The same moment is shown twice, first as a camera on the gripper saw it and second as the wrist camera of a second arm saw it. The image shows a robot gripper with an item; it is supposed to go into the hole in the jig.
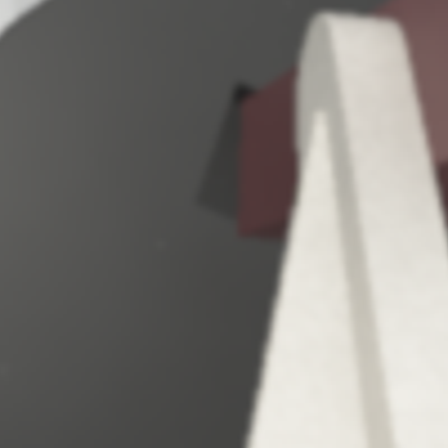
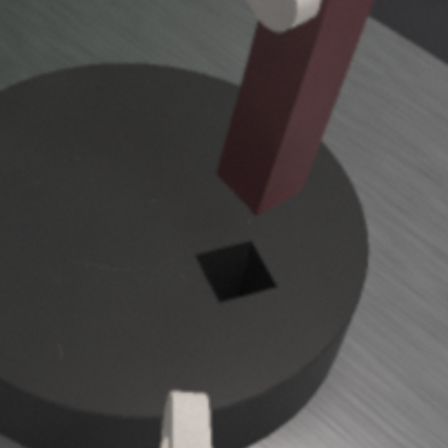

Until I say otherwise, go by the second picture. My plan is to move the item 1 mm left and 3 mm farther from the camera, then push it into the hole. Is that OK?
Not yet. That move goes the wrong way. Tilt the item's back end 4° left and 4° farther from the camera, pivoting on its tip. Roll it 17° clockwise, as seen from its back end. Shift the item 1 mm left and 3 mm closer to the camera. Then guide it straight in.

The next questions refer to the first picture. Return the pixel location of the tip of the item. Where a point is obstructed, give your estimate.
(302, 175)

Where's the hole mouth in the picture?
(275, 166)

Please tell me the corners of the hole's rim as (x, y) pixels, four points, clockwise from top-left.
(237, 81), (355, 130), (314, 254), (194, 203)

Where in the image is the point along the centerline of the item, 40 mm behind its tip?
(425, 121)

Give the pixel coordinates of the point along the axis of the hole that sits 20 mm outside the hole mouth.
(317, 166)

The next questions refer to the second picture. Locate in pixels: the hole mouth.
(235, 270)

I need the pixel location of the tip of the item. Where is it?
(258, 183)

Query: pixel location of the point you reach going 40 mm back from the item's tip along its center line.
(308, 32)

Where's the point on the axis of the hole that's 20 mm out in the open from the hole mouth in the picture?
(249, 207)

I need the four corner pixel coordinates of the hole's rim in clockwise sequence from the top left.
(194, 254), (251, 240), (277, 287), (219, 303)

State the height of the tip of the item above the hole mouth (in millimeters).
25 mm

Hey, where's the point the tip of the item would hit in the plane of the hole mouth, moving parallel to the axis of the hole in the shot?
(241, 262)

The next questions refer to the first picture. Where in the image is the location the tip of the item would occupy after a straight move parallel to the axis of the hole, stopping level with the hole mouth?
(252, 175)

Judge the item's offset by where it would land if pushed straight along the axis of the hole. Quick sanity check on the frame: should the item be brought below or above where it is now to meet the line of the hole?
Above

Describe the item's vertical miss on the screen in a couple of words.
Too far down

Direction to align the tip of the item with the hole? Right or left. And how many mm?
Right, 3 mm

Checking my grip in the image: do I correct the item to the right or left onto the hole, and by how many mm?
Right, 3 mm
